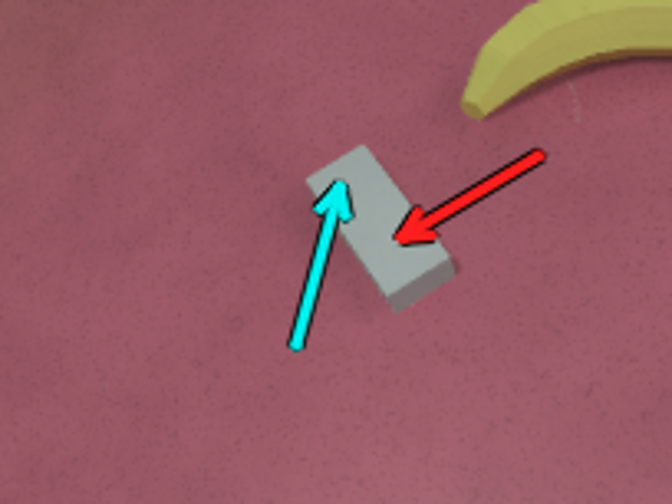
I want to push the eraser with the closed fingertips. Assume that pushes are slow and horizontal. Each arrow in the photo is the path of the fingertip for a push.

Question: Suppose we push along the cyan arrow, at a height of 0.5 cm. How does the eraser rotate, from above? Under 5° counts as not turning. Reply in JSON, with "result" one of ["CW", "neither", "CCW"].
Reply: {"result": "CW"}

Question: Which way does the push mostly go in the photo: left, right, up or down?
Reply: up

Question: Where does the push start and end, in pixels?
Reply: From (296, 345) to (339, 187)
